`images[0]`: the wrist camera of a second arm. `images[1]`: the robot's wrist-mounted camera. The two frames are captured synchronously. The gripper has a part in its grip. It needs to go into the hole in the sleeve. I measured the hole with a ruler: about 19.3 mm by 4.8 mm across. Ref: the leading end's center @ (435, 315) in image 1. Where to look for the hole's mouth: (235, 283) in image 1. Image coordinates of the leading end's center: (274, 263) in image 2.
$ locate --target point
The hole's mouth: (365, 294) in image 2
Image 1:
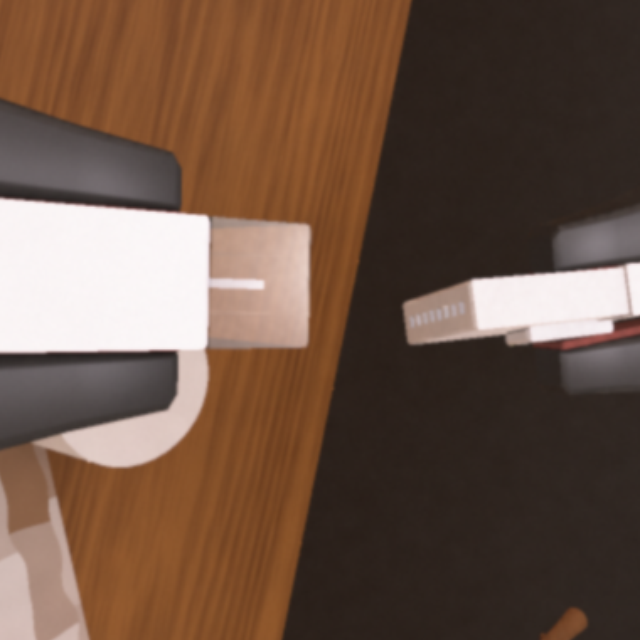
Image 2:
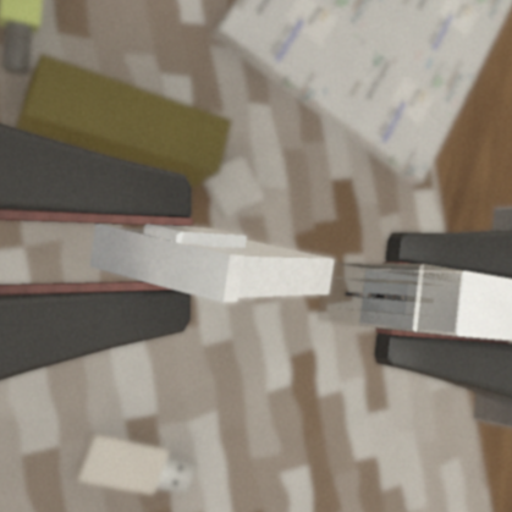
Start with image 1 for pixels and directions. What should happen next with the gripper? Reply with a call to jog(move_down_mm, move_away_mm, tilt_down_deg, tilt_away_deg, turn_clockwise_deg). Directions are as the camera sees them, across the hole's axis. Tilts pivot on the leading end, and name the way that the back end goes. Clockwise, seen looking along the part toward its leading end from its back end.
jog(-2.5, 4.3, 6, 17, -8)

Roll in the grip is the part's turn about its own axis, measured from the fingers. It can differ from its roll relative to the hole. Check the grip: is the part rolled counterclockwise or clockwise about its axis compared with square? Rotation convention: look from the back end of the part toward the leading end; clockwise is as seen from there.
Clockwise
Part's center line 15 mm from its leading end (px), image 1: (571, 302)
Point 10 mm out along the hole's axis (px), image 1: (336, 287)
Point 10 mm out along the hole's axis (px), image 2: (308, 287)
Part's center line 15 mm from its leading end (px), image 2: (180, 261)
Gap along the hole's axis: 18 mm
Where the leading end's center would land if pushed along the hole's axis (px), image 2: (385, 279)
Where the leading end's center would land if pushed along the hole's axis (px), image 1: (261, 313)

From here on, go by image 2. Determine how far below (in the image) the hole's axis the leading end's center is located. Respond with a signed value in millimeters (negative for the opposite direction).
-3

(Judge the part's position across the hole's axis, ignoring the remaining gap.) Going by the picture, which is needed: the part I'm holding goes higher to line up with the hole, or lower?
lower
